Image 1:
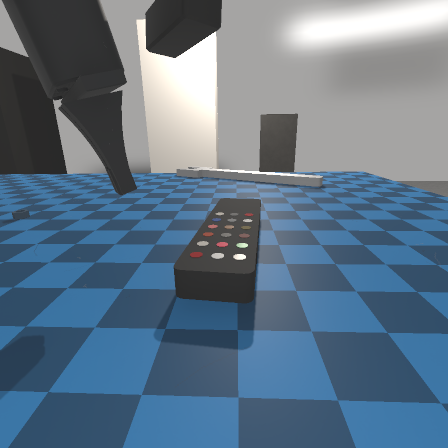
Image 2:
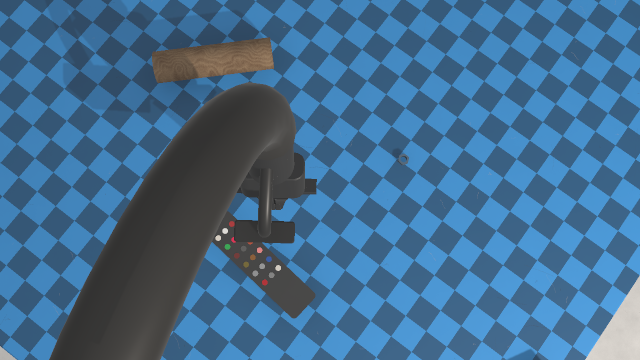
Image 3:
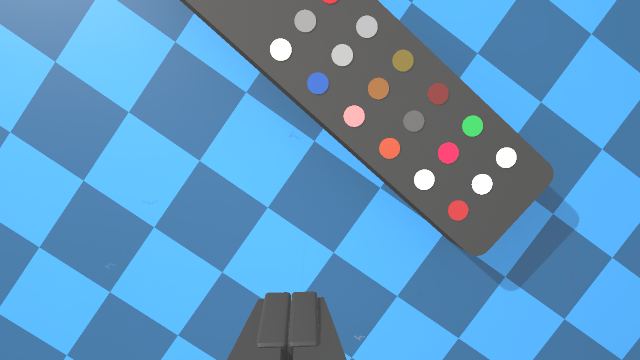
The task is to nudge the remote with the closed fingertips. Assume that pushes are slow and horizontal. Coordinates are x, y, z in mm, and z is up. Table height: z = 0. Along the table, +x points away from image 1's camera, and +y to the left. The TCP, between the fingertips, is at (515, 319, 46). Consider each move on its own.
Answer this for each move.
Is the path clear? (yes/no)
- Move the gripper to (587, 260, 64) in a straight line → yes
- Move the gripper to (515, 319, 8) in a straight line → yes
